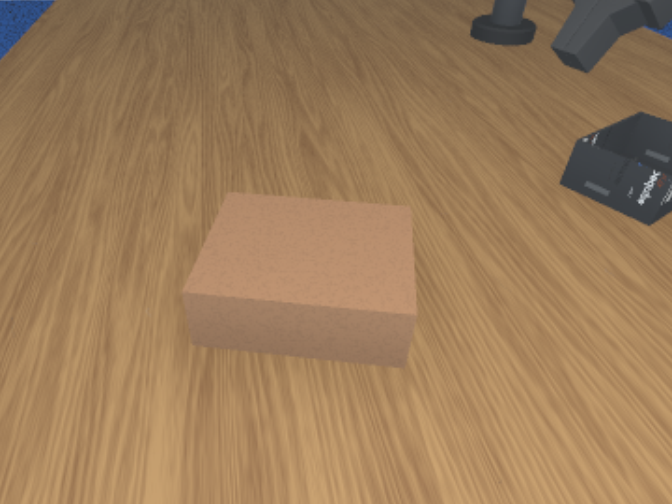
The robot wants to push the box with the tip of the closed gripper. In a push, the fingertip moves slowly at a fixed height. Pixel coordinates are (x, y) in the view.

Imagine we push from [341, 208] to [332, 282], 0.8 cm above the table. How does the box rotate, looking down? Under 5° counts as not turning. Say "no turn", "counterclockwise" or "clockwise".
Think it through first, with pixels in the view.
In the view, it goes mostly down.
The center of mass is at [308, 271]. Projected to the push's height, it's at [307, 287].
The push's line passes right of the center of mass.
Pushing down, right of the center of mass, turns it clockwise.
Answer: clockwise
